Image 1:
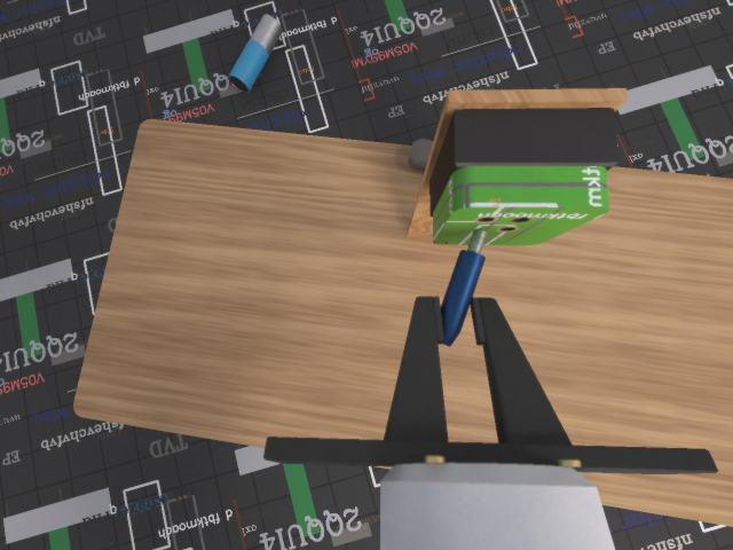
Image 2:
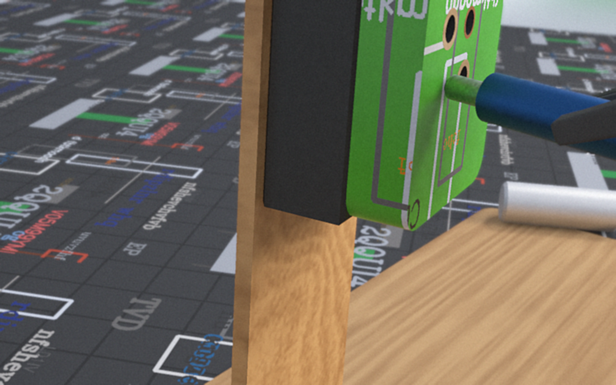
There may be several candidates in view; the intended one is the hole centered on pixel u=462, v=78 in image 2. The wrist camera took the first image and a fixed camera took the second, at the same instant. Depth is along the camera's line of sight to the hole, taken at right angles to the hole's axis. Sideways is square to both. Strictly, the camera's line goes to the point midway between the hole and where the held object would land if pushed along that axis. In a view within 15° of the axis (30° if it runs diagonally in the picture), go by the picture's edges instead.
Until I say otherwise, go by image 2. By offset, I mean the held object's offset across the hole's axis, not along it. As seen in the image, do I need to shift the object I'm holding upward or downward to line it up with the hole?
upward
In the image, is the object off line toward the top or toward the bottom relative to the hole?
Toward the bottom
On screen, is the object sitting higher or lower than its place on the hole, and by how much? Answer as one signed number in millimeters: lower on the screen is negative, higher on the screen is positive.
-2.1 mm
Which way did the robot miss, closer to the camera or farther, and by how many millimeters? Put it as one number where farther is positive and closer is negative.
-10.8 mm
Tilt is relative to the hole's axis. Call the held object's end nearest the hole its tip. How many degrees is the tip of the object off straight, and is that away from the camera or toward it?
19°, away from the camera
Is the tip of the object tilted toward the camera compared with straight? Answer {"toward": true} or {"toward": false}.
{"toward": false}
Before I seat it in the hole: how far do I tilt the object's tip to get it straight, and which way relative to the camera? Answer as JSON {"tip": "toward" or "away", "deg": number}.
{"tip": "toward", "deg": 19}
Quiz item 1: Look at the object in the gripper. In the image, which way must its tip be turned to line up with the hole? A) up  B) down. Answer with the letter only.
B
